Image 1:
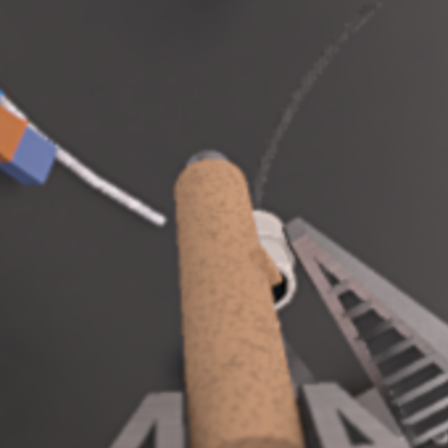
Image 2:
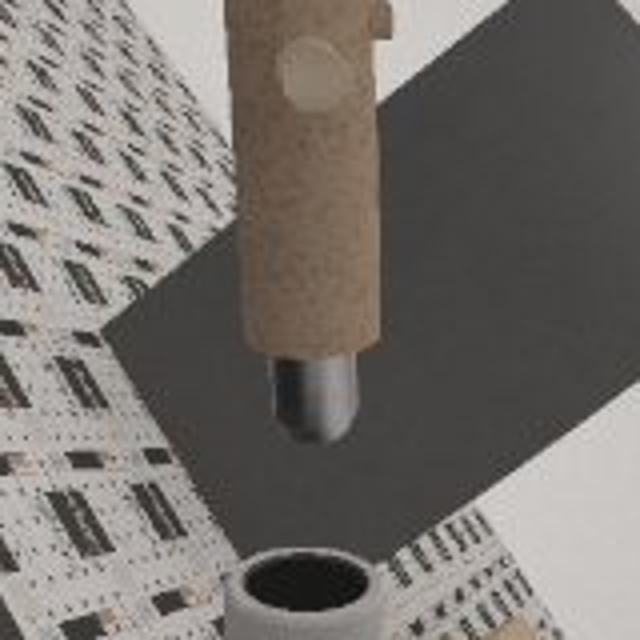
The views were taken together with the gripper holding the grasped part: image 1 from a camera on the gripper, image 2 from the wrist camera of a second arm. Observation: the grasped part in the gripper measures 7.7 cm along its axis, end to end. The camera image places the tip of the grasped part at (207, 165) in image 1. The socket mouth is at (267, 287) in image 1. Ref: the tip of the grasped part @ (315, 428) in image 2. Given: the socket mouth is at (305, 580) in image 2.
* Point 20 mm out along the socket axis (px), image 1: (279, 338)
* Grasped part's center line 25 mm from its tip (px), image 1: (217, 232)
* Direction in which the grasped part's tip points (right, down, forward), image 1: [-0.01, -0.48, 0.88]
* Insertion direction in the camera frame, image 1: [0.01, -0.37, 0.93]
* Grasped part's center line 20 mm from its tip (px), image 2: (309, 238)
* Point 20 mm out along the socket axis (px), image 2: (309, 322)
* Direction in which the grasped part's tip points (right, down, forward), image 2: [0.07, 0.93, 0.35]
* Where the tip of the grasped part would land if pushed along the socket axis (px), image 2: (315, 435)
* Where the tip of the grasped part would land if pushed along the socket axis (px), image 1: (207, 164)

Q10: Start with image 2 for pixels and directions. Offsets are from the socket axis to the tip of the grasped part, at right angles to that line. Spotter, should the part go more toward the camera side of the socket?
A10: Yes

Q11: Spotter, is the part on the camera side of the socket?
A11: No

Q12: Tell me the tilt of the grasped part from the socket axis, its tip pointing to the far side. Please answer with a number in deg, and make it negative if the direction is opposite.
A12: 7

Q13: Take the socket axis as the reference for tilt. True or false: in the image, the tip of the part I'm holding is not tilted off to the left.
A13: True

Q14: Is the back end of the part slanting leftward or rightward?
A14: It slants leftward.
